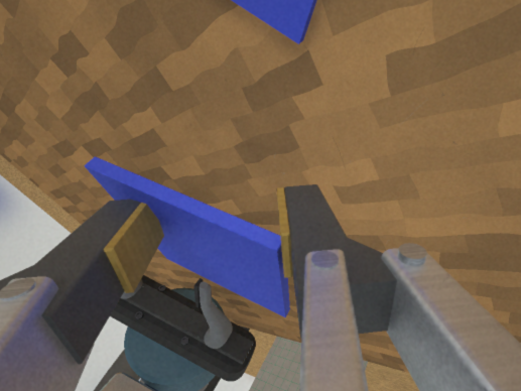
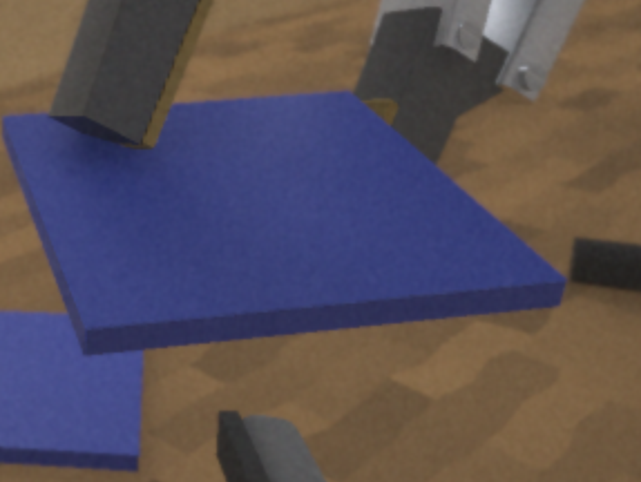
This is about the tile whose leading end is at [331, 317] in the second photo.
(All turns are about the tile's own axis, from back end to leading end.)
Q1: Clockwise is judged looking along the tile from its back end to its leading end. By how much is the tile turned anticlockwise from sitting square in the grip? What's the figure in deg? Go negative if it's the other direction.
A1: -32
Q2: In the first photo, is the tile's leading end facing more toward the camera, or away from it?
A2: Away
